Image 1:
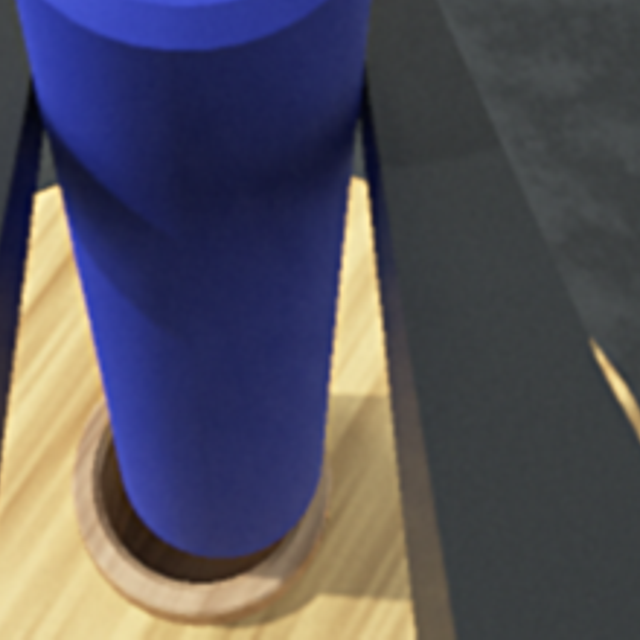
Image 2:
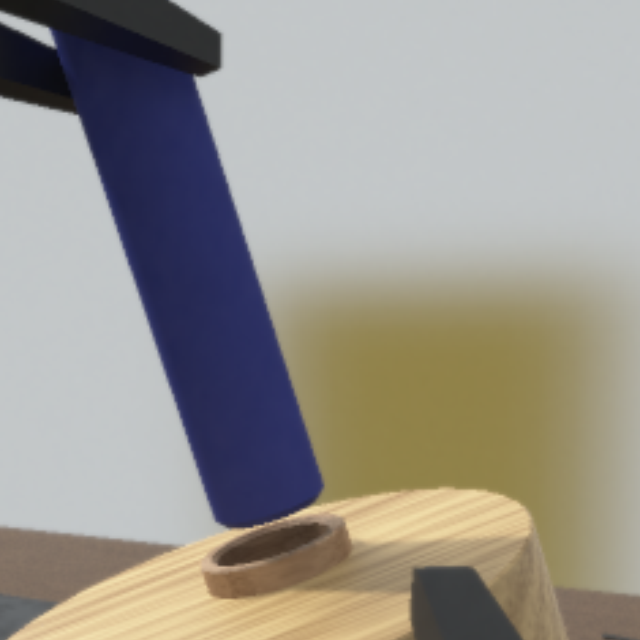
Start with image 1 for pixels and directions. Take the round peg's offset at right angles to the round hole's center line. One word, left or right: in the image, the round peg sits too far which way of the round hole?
right

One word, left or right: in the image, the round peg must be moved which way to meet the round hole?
left
